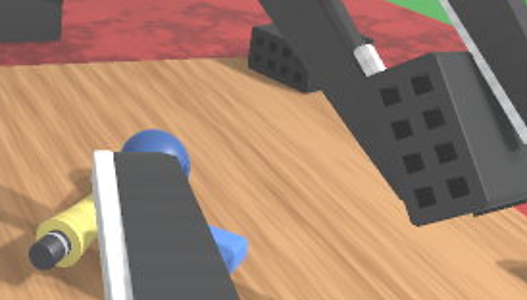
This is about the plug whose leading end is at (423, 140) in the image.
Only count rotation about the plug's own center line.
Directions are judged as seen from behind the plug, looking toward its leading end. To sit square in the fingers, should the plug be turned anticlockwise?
No
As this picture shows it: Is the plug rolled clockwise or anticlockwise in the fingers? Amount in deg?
Clockwise, 9°
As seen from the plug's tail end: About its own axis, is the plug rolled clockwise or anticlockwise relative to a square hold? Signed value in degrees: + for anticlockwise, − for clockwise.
9
